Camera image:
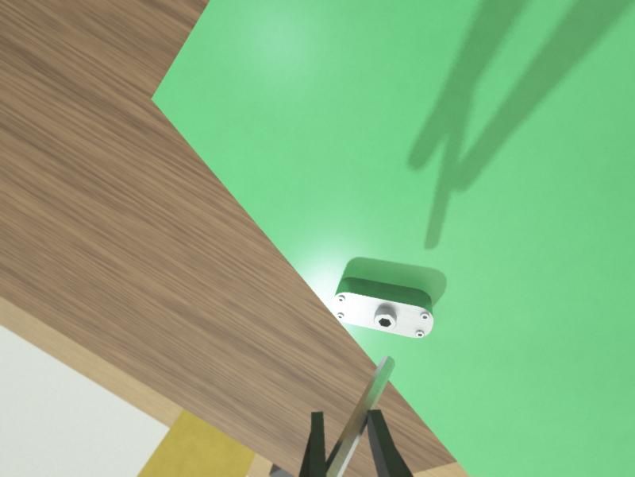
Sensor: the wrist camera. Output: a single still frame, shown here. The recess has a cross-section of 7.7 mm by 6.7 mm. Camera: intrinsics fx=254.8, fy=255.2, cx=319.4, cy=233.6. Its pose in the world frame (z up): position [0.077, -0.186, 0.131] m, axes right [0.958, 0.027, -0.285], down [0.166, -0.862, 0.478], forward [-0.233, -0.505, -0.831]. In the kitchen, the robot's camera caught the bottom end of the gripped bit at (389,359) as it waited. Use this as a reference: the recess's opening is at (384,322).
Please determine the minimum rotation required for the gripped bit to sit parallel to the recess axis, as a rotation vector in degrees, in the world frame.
[-1, 19, 0]
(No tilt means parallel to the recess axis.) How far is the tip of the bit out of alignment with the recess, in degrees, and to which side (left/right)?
19 degrees, right
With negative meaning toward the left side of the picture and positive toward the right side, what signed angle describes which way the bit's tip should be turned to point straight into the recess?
-19°
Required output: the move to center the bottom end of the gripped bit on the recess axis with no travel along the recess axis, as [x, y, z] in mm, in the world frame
[-4.3, 2.3, 0.0]
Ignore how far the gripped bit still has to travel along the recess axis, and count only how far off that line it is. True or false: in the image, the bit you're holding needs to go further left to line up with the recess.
True
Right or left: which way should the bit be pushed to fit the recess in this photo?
It should be pushed to the left.
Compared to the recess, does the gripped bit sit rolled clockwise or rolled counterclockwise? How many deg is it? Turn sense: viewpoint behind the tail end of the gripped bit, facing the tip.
Hard to tell from this view: probably between 27 degrees clockwise and 1 degree counterclockwise. I'd look again from closer, or from another side.
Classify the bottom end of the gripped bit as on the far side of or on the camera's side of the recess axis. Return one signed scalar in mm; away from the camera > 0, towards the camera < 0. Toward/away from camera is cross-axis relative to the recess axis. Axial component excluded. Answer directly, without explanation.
2.8
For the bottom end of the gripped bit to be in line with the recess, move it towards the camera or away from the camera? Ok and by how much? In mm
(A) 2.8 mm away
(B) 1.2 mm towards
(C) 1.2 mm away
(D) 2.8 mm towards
D
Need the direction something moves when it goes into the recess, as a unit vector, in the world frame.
[0.00, 0.00, -1.00]
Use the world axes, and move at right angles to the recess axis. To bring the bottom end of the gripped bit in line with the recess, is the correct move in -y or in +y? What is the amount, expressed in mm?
2.3 mm +y
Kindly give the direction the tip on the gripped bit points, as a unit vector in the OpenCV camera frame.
[0.58, -0.41, 0.70]
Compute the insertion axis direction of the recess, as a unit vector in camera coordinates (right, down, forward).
[0.28, -0.48, 0.83]
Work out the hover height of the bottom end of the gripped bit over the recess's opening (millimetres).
21.5
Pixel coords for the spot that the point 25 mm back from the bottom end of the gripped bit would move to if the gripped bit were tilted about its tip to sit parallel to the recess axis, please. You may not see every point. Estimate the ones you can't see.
(386,411)
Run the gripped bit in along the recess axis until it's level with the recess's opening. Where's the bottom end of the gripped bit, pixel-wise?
(391,327)
